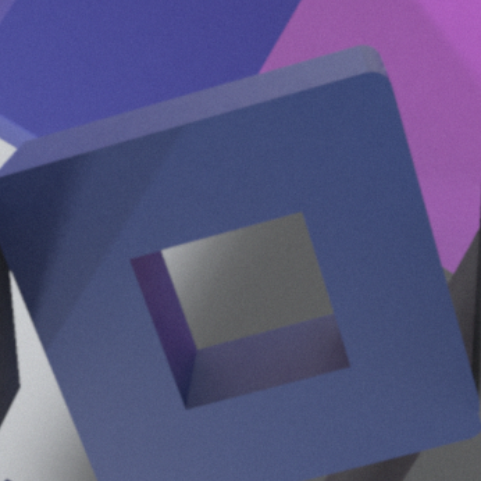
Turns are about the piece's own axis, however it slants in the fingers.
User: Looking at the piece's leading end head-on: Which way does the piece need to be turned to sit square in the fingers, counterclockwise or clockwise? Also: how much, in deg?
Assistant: counterclockwise, 16°
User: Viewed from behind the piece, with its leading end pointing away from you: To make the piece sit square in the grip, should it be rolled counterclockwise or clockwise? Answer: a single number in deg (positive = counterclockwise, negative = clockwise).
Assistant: -16
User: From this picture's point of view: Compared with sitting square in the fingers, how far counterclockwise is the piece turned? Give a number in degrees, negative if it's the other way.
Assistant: 16
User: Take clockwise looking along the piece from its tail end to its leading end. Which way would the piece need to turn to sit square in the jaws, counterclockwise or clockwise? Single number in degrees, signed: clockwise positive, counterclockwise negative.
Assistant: 16
